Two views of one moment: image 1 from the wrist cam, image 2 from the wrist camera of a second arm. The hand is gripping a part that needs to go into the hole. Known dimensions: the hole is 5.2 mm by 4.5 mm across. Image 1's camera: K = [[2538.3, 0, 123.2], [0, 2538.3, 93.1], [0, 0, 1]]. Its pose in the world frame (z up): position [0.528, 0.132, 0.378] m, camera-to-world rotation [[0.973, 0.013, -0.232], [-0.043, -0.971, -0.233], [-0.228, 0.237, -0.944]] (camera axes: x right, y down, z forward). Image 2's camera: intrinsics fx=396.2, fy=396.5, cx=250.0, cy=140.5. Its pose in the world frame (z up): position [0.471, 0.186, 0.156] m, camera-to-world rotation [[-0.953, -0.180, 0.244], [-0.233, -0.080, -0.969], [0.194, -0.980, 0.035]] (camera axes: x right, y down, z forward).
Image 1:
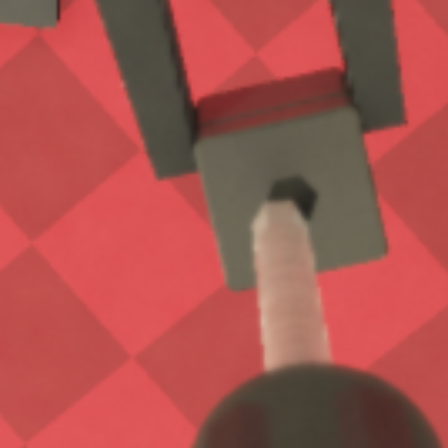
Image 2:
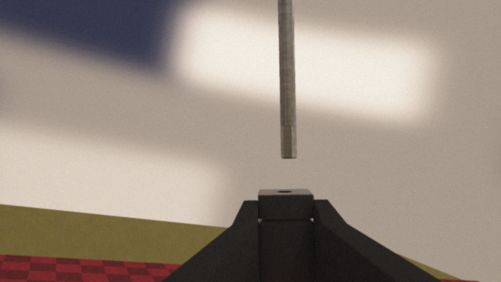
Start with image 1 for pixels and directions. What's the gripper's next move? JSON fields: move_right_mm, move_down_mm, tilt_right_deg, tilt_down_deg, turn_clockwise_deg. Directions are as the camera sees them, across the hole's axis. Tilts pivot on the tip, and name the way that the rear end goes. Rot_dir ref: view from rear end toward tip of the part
{"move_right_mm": 1.5, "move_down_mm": -0.1, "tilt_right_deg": 0, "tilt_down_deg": 0, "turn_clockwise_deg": -11}
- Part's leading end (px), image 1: [279, 223]
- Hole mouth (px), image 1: [291, 200]
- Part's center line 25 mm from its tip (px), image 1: [288, 288]
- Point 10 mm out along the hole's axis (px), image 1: [295, 222]
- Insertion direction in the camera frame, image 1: [0.03, -0.16, 0.99]
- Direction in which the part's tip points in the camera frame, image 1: [0.03, -0.16, 0.99]
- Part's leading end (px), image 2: [288, 158]
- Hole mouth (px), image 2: [284, 191]
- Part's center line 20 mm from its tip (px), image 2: [287, 93]
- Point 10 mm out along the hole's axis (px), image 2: [284, 159]
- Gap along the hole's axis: 10.2 mm
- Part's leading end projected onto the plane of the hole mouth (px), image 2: [289, 191]
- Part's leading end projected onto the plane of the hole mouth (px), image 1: [276, 201]
